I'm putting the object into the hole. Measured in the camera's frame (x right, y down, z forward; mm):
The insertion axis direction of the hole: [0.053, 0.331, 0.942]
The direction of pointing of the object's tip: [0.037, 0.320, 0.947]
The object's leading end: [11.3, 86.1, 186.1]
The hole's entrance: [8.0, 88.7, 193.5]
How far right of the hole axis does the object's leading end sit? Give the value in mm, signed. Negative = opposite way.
4
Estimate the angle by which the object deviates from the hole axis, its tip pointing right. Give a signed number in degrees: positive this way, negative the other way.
-1
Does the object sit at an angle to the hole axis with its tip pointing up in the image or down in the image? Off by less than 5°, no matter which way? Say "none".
none
